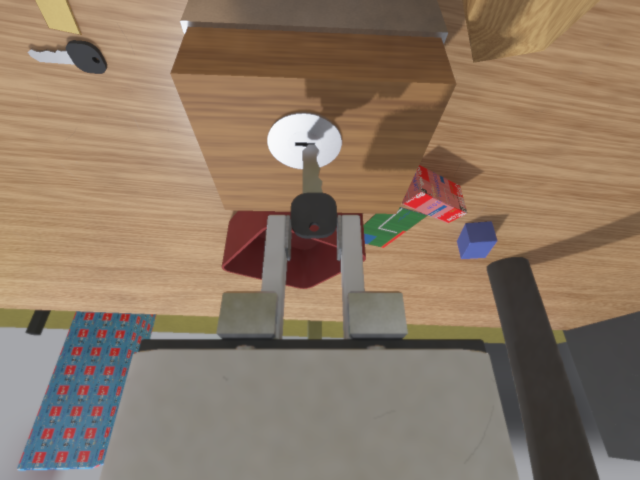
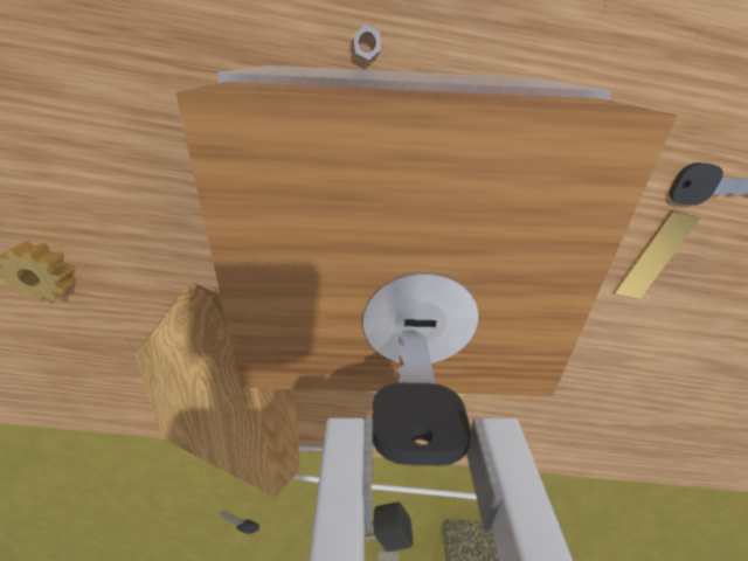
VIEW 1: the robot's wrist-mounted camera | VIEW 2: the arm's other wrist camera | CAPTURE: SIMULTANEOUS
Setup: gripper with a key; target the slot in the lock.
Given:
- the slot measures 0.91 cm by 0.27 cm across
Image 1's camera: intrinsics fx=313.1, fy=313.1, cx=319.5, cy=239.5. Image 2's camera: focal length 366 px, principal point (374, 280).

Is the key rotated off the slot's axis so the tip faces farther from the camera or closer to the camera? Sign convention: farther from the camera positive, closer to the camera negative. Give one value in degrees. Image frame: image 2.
+10
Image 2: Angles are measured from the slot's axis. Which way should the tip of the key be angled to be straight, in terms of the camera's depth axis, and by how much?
Toward the camera, 10°
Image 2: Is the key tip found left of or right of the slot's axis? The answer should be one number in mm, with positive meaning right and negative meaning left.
-3.5
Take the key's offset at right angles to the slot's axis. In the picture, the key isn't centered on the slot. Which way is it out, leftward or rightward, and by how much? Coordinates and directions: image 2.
Leftward, 3.5 mm
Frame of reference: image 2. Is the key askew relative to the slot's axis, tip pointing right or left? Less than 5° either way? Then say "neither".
neither
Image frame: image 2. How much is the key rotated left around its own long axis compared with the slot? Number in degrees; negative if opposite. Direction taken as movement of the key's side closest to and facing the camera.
+2
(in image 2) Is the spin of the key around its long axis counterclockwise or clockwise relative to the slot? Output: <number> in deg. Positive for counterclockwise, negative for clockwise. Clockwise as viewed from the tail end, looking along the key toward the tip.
+2
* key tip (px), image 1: (312, 145)
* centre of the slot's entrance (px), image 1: (304, 144)
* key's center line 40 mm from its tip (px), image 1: (314, 233)
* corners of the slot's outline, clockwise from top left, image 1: (294, 141), (315, 142), (315, 147), (294, 146)
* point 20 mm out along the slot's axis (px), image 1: (303, 180)
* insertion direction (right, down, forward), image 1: [0.00, -0.88, 0.48]
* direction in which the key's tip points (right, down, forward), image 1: [-0.03, -0.95, 0.32]
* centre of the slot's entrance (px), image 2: (420, 323)
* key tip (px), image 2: (409, 333)
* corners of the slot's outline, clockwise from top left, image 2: (404, 318), (437, 319), (435, 327), (403, 326)
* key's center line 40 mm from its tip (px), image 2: (422, 451)
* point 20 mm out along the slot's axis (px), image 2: (429, 377)
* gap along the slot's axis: 2.5 mm
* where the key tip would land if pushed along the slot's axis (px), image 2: (408, 327)
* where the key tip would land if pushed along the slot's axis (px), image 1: (312, 141)
